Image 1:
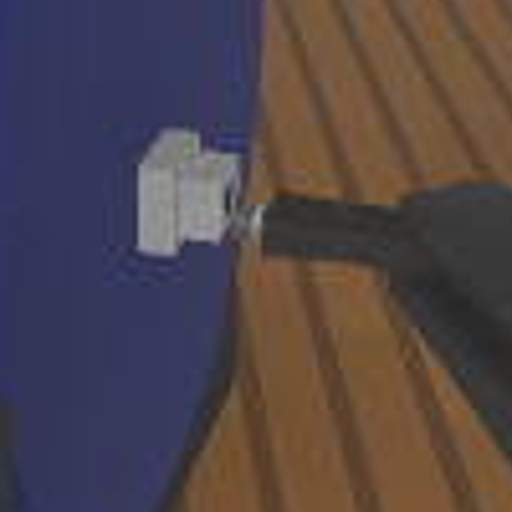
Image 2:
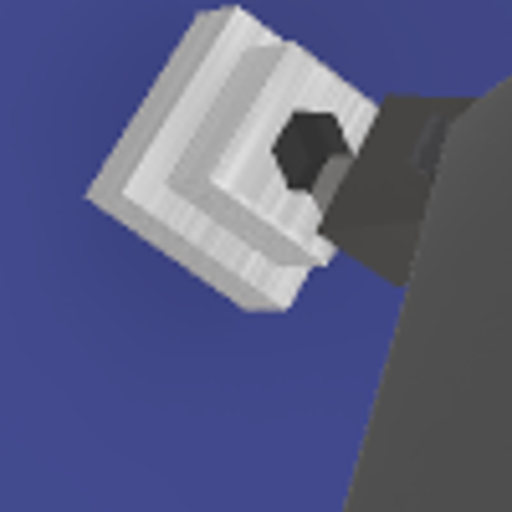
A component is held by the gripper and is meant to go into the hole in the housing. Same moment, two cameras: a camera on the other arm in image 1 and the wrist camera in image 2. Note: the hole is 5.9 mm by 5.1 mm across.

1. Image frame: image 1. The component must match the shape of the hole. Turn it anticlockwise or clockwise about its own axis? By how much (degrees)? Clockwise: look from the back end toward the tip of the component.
2° clockwise
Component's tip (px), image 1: (233, 219)
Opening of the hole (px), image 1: (229, 198)
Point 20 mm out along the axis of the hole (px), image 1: (361, 213)
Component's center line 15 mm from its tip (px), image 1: (331, 231)
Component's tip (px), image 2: (344, 193)
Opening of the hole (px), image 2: (312, 152)
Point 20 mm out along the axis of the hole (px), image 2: (489, 134)
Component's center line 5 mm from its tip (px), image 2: (386, 190)
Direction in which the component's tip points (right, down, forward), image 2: [-0.61, 0.10, 0.79]
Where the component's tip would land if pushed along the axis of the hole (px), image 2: (336, 194)
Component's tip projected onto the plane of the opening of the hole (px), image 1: (226, 219)
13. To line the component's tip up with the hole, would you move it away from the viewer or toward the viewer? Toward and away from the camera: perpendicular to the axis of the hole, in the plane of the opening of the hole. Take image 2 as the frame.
Toward
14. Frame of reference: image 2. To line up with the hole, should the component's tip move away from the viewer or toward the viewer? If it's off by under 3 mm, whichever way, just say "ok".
ok
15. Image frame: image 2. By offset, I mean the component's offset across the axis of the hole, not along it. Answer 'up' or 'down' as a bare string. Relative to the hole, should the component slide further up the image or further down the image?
up
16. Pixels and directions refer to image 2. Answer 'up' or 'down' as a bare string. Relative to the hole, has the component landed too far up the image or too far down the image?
down
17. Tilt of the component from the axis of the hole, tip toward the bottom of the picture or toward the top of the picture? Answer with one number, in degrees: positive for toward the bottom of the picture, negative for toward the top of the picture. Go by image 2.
0
